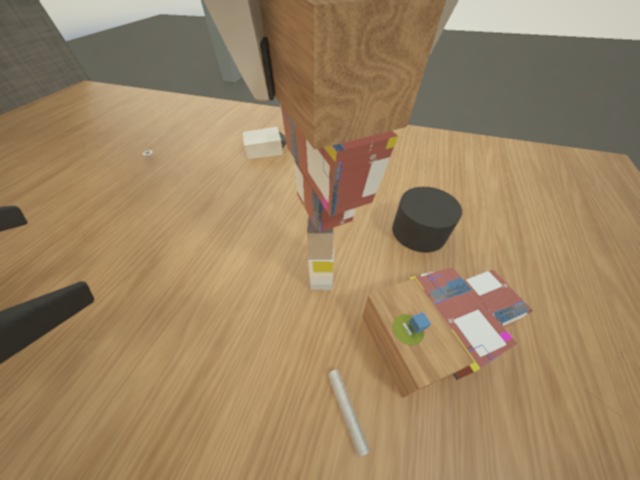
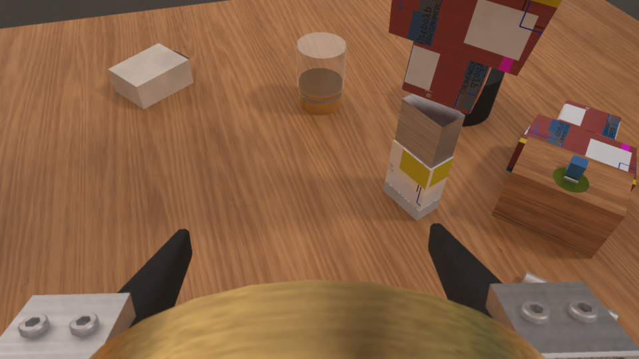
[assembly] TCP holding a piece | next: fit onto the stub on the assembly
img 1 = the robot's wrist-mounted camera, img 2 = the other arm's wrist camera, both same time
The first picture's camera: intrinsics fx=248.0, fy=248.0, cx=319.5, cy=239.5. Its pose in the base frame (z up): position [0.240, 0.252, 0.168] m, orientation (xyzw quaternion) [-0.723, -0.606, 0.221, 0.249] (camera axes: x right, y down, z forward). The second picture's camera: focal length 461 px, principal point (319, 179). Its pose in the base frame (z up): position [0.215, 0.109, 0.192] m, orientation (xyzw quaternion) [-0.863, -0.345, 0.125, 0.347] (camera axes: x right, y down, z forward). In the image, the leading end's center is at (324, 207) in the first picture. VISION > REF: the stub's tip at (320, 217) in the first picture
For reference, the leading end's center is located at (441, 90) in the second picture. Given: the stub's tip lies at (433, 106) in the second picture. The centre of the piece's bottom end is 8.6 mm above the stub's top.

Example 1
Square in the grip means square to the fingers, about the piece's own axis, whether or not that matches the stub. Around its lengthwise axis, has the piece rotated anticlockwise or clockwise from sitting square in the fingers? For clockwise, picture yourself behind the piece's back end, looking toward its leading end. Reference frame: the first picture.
anticlockwise

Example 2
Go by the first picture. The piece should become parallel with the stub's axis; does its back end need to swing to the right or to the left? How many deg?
2.0° left

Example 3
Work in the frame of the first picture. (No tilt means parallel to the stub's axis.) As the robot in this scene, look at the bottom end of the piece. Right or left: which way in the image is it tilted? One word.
left

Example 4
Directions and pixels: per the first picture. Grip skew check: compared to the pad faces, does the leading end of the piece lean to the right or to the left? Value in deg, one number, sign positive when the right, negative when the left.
-2.1

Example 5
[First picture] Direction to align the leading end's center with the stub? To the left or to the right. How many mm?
2.1 mm left

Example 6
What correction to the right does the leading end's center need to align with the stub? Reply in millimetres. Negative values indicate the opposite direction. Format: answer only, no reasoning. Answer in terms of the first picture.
-2.1

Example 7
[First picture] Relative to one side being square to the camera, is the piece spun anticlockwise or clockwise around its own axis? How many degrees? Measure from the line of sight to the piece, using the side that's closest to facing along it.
26.4° anticlockwise

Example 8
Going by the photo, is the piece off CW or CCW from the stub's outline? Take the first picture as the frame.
It's off 25.0° CCW.

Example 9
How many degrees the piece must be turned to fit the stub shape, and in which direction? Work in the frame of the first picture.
25.0° clockwise
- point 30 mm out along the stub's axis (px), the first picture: (319, 174)
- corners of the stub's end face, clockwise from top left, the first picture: (308, 202), (332, 202), (333, 233), (306, 233)
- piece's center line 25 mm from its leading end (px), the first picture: (325, 169)
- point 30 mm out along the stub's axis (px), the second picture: (448, 47)
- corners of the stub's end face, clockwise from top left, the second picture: (402, 98), (425, 87), (465, 115), (442, 127)
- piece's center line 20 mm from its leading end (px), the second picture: (455, 49)
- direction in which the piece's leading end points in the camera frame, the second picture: [-0.08, 0.68, 0.73]
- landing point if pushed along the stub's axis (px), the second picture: (437, 105)
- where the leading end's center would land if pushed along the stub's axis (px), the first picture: (324, 218)

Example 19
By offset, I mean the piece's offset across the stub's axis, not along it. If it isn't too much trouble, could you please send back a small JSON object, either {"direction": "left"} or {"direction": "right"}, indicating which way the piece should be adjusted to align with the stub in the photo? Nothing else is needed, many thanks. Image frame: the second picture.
{"direction": "left"}

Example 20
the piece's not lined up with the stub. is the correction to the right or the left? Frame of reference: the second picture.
to the left
